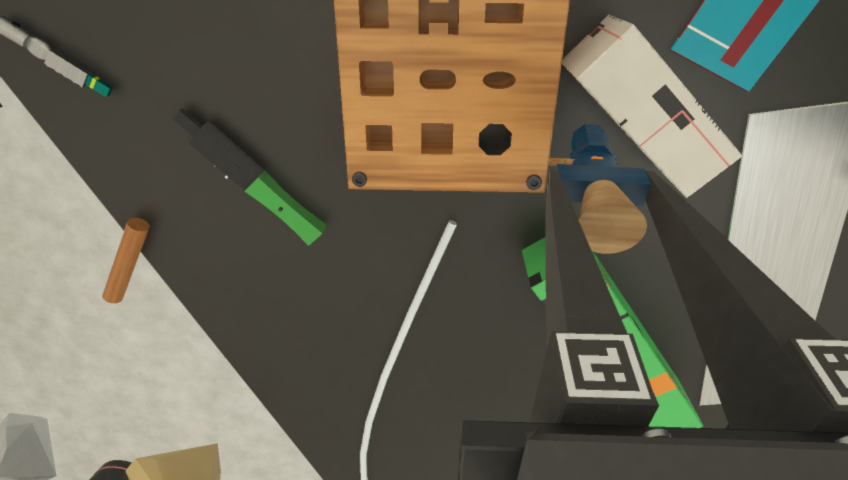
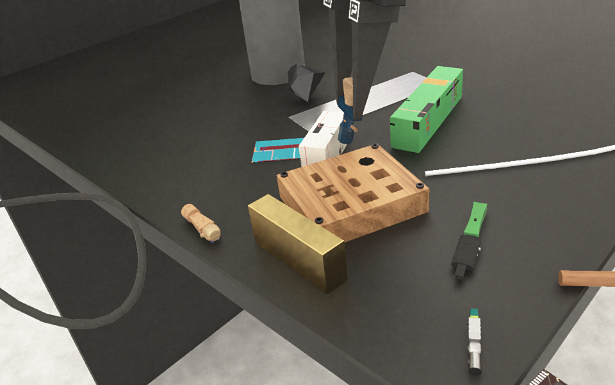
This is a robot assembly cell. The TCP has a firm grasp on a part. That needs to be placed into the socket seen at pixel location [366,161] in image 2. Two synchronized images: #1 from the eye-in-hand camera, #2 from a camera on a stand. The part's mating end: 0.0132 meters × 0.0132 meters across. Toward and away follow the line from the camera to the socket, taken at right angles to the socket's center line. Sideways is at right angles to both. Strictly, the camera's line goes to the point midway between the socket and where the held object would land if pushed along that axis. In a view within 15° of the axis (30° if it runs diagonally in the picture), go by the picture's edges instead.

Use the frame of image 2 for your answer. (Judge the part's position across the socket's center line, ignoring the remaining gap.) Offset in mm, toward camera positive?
-32.7 mm
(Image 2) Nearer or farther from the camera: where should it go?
nearer
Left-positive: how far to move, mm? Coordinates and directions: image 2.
-18.2 mm
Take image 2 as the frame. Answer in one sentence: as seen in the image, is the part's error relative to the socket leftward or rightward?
Its error is leftward.
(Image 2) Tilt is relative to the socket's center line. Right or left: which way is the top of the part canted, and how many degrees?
Right, 12 degrees
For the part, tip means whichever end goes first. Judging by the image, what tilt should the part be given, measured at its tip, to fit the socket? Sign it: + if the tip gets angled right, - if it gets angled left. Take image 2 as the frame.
12°
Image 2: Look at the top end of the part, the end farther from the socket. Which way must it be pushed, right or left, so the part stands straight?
Left
